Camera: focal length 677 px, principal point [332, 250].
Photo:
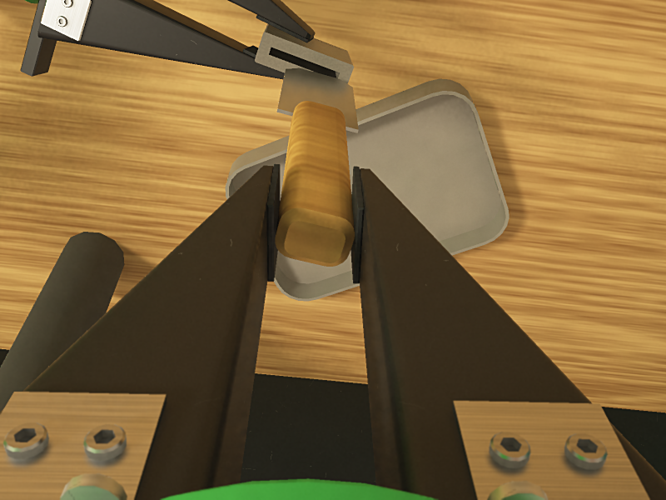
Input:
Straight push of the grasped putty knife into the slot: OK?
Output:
No. Swing the grasped putty knife's tail end 4° toward the top of the picture, pivoting on its tip. Twist it 5° clockwise, as seen from its tail end. Move the grasped putty knife 5.5 mm to the left and 3.9 mm toward the top of the picture. Then guide it straight in.
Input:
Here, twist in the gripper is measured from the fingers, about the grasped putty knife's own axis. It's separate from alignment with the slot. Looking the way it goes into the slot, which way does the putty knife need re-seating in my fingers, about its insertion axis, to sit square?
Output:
Counterclockwise
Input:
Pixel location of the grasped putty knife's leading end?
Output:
[319, 74]
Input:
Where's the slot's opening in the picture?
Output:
[304, 63]
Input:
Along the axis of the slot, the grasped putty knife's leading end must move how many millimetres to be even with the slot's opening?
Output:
Unclear from nearly end-on: probably 0 to 23 mm. A look from the side would help.
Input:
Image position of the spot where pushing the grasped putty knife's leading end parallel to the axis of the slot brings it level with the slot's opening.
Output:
[319, 74]
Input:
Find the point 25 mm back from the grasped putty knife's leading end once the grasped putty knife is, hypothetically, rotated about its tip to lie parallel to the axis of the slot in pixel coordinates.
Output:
[320, 86]
